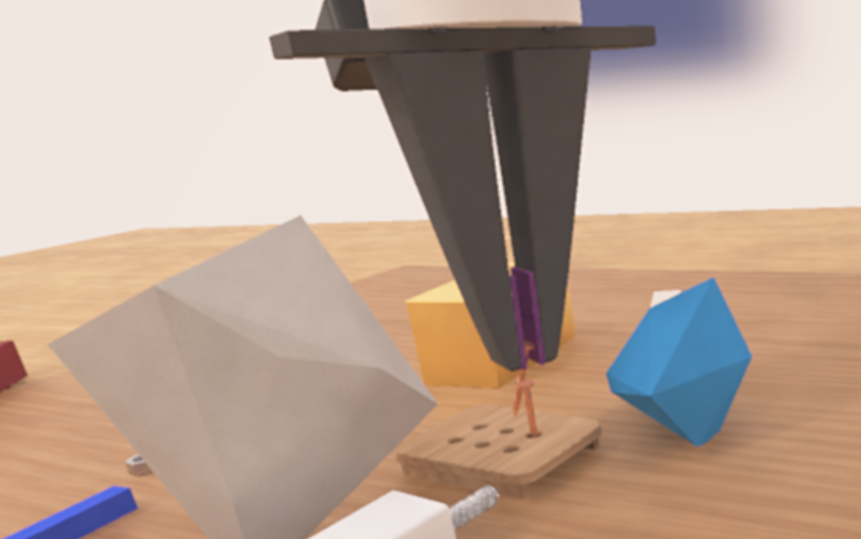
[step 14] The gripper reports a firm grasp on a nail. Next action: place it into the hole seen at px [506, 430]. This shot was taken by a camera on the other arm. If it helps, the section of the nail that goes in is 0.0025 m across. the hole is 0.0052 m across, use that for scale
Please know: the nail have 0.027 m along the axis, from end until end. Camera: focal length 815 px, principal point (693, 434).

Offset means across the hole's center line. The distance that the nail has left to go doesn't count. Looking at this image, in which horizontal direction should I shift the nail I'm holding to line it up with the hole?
To the left.

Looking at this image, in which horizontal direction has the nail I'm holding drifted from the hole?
To the right.

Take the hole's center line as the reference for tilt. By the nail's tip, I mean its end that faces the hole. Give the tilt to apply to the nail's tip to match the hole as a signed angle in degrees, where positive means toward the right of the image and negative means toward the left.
+17.8°

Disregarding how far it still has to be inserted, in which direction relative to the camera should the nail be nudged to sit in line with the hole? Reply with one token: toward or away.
toward

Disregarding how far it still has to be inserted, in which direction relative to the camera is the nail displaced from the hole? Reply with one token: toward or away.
away
